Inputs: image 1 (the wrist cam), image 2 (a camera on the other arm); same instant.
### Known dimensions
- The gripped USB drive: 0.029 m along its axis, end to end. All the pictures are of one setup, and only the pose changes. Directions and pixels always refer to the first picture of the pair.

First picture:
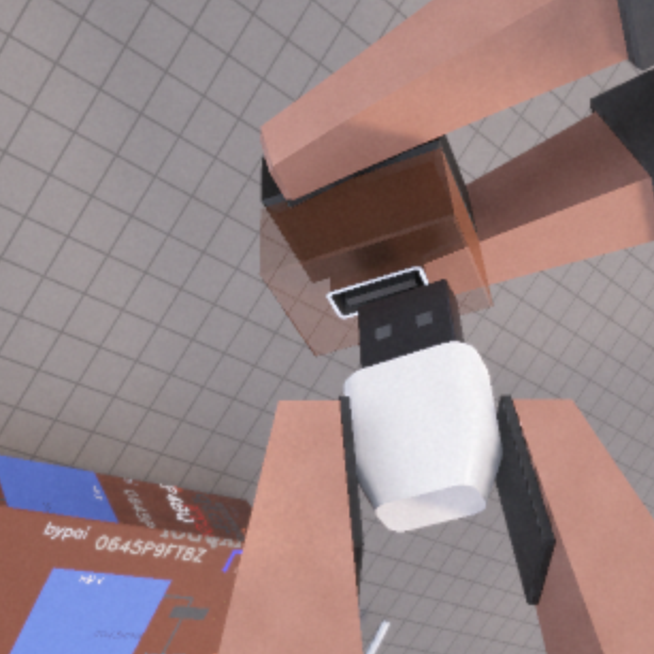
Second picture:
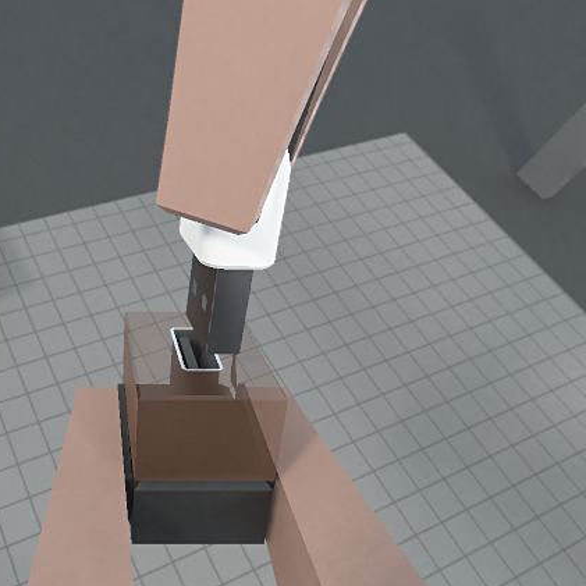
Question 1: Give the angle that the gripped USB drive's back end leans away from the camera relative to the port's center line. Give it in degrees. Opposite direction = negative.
-2
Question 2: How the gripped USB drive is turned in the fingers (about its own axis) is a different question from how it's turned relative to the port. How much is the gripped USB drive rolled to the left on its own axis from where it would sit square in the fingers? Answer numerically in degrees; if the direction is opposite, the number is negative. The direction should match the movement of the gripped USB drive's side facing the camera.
28
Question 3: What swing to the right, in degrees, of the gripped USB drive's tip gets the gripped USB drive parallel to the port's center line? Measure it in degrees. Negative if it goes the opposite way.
-1
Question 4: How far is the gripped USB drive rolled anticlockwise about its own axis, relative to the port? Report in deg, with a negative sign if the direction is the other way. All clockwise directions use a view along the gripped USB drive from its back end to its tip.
3

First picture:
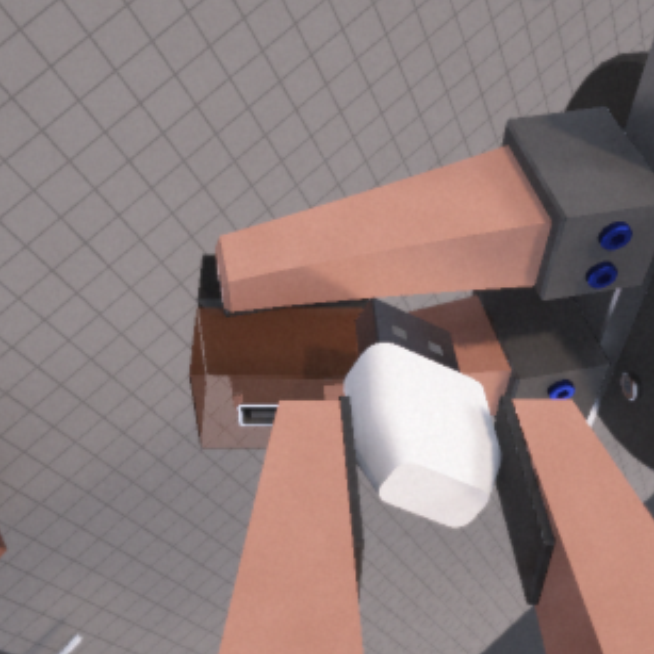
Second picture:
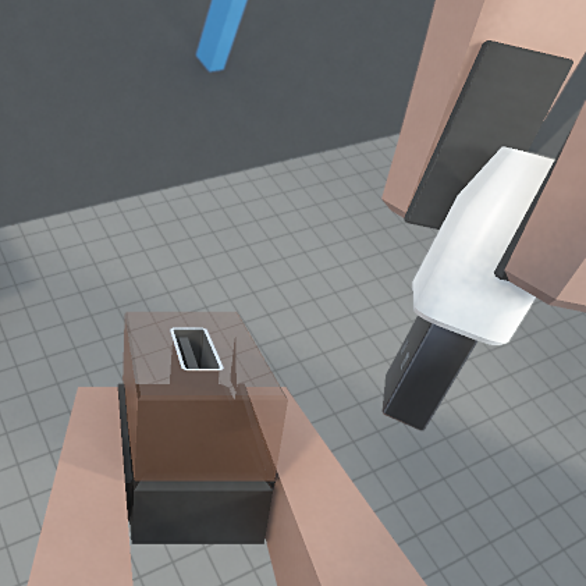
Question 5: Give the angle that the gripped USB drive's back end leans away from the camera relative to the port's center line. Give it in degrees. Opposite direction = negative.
-14
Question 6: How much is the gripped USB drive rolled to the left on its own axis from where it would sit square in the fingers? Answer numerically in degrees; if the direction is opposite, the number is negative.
-28
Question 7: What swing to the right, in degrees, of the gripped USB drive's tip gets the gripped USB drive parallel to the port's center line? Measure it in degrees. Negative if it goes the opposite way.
2
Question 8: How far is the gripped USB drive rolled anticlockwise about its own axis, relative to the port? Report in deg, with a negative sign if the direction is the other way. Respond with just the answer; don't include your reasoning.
-29

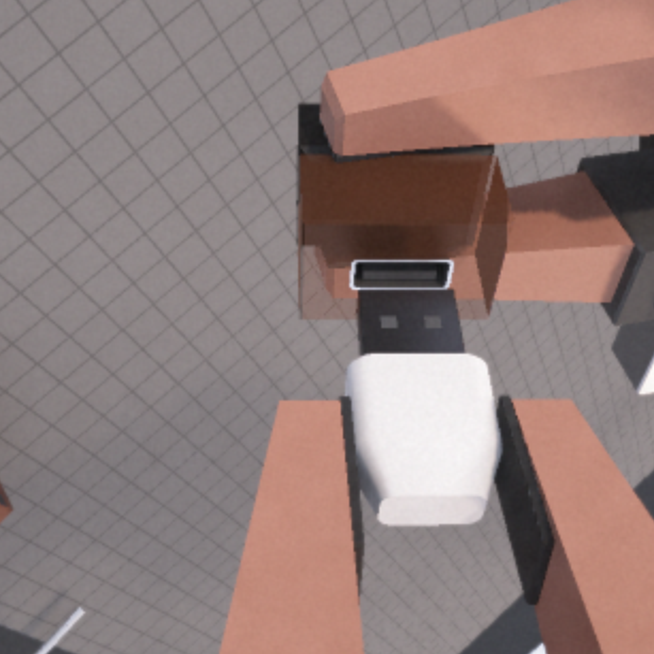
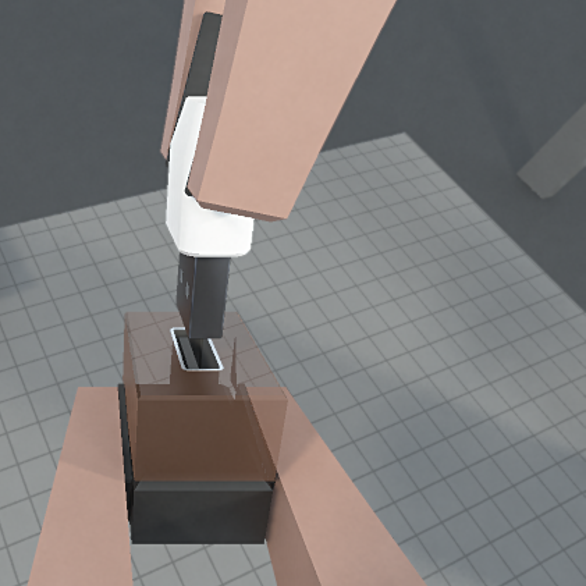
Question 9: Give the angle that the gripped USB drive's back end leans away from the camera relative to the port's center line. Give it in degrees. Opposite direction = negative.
0
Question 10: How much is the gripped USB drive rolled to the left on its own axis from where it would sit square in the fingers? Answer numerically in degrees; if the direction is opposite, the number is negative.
0
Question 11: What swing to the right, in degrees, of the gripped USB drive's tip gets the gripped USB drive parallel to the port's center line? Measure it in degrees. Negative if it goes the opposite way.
0
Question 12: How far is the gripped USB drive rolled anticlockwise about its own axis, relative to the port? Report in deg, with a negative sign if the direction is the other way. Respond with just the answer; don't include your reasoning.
0
